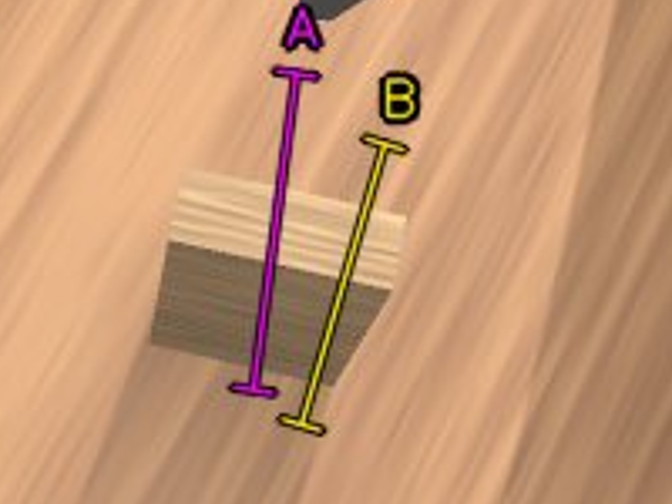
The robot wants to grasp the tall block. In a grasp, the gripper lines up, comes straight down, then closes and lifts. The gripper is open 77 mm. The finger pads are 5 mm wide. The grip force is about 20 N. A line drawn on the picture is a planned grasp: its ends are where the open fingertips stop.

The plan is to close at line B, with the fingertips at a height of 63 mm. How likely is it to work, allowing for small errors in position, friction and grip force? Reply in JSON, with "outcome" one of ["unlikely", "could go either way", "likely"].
{"outcome": "likely"}
